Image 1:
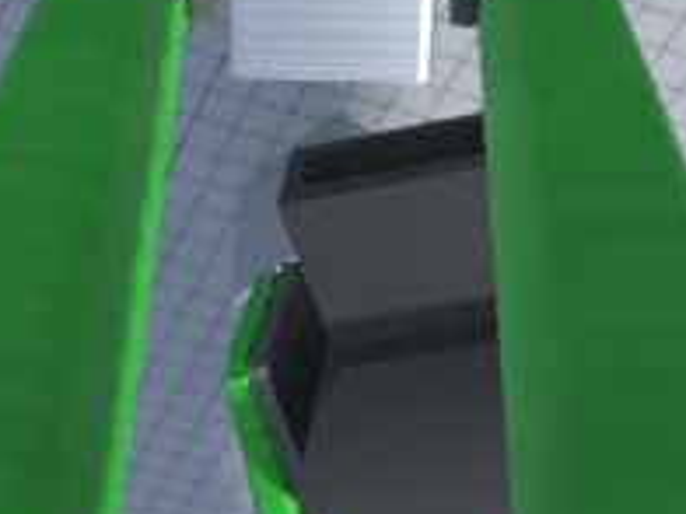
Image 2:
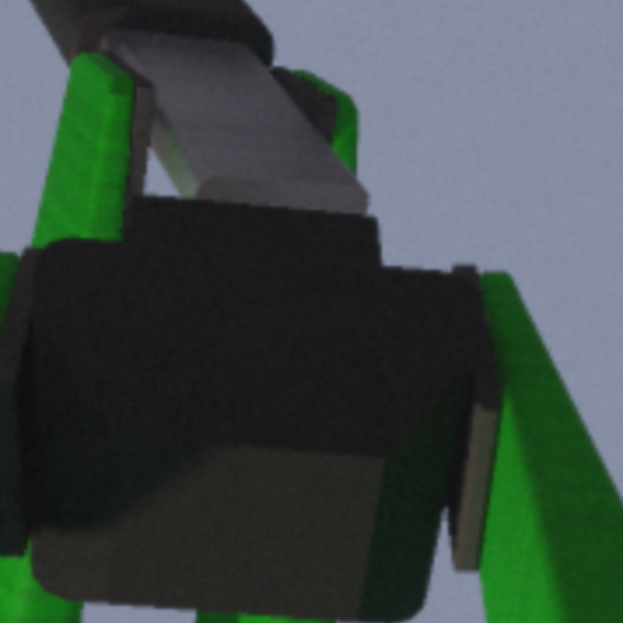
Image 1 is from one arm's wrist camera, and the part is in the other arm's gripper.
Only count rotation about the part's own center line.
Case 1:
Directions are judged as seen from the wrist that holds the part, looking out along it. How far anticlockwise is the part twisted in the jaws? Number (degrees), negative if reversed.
-3
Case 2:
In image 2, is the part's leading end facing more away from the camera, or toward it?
away
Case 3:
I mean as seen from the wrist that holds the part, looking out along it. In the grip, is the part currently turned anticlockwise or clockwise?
clockwise
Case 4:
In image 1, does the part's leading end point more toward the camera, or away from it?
toward
